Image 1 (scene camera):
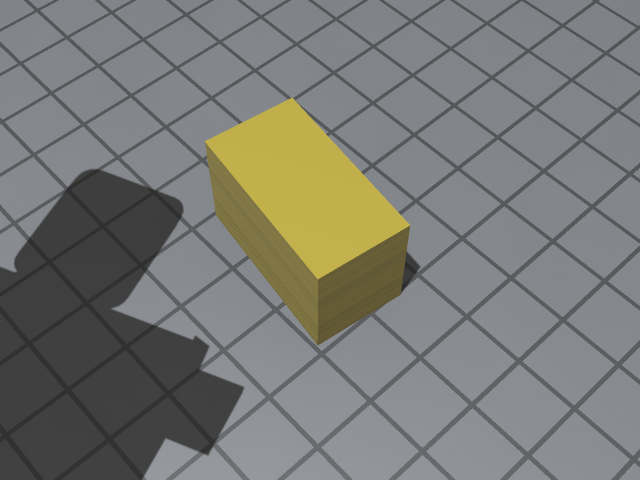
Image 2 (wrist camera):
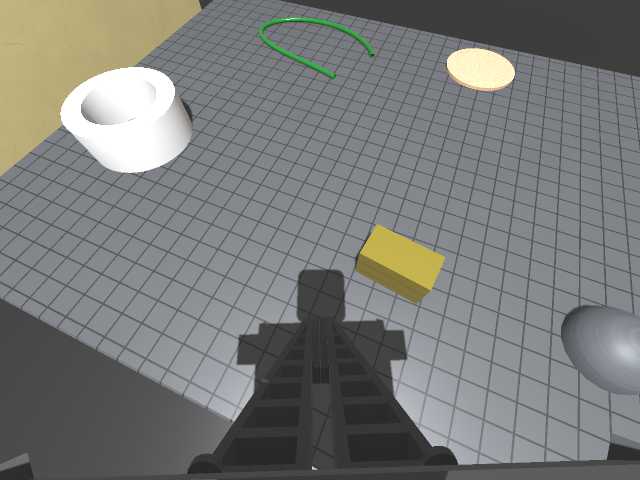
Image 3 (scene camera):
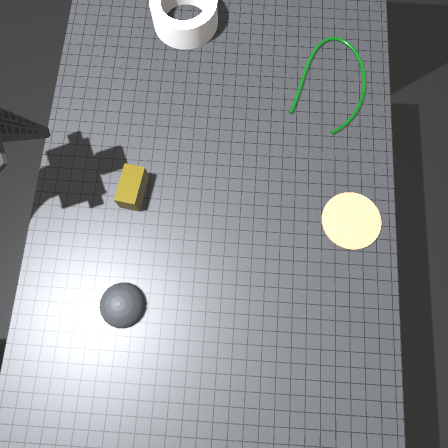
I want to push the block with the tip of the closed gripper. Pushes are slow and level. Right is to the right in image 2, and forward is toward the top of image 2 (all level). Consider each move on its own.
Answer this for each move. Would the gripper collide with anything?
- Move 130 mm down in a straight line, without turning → Yes.
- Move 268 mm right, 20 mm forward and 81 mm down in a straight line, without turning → No.
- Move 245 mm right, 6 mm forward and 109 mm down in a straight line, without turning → Yes.
